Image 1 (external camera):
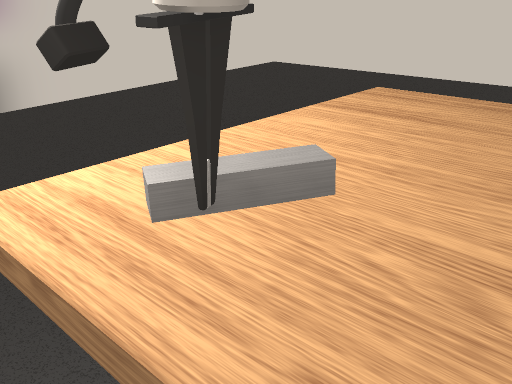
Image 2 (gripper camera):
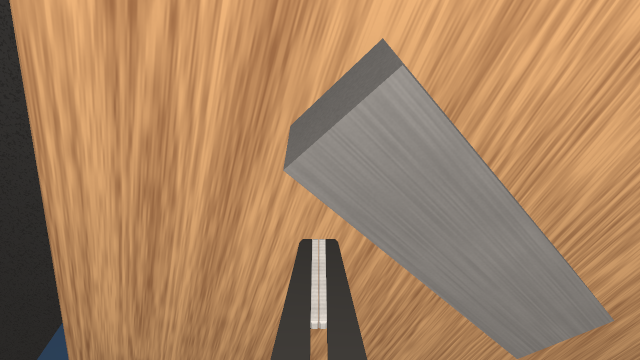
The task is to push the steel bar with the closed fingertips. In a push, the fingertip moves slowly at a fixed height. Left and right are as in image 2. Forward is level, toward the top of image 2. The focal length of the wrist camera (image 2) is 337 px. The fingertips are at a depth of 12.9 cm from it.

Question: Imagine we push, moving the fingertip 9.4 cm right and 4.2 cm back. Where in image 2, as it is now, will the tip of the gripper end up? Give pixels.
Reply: (525, 307)

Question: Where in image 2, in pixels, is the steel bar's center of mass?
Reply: (462, 229)

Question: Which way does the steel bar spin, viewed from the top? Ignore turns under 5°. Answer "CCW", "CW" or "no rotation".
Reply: CCW
